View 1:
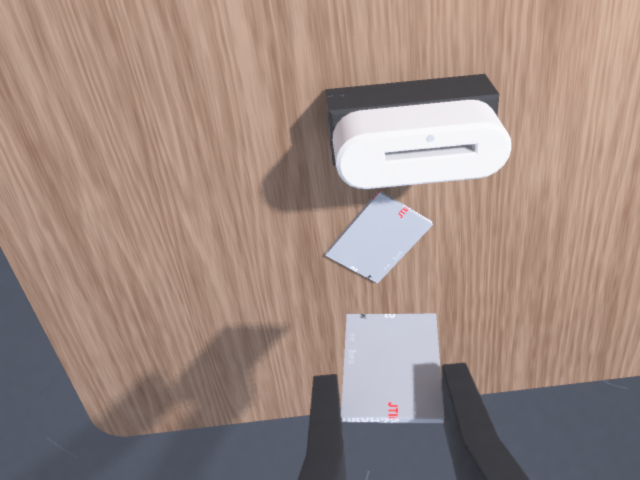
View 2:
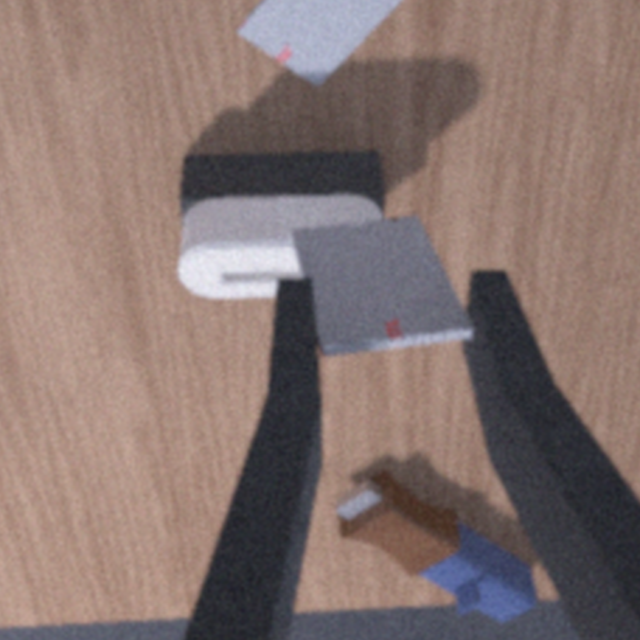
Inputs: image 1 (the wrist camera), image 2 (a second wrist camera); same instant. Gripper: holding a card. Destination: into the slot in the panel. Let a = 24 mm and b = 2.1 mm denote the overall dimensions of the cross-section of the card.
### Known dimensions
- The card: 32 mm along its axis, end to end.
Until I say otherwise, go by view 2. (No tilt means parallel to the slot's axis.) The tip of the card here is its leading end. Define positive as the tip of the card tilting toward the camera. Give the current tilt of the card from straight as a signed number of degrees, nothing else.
-6

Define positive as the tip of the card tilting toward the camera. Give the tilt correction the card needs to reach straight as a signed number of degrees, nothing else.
6

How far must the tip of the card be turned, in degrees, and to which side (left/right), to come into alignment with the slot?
8 degrees, right

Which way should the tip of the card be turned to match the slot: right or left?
Right

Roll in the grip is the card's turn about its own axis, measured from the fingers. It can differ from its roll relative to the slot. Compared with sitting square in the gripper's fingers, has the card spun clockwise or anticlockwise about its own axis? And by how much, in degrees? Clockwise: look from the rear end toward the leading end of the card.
Anticlockwise, 1°

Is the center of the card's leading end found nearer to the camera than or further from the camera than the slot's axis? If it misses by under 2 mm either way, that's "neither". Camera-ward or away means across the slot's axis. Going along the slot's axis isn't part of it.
Nearer

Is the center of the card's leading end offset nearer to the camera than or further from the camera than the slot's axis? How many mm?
Nearer, 34.7 mm

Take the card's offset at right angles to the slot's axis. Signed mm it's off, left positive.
-16.2 mm

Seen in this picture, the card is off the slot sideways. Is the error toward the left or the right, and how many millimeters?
Toward the right, 16.2 mm
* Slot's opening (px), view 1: (430, 153)
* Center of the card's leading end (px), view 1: (391, 315)
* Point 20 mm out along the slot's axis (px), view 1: (445, 192)
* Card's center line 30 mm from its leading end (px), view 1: (392, 413)
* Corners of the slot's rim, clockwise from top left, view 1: (384, 153), (476, 144), (475, 153), (385, 162)
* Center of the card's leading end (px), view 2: (354, 226)
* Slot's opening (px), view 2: (277, 277)
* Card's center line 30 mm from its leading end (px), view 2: (395, 334)
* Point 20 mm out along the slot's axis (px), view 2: (278, 345)
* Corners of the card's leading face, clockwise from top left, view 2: (289, 229), (417, 214), (417, 223), (290, 238)
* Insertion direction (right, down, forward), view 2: [-0.02, -0.54, 0.84]
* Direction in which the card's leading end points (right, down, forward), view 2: [-0.15, -0.43, 0.89]
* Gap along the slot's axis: 23.9 mm
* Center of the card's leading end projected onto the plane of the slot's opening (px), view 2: (344, 149)
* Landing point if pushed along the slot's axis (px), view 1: (380, 262)

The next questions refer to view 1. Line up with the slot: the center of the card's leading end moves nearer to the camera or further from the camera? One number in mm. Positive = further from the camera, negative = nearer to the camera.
-31.3

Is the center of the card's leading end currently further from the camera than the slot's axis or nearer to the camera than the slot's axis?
Further

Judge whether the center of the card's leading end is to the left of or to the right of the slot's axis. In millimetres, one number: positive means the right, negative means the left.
-22.0

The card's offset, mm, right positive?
-22.0 mm
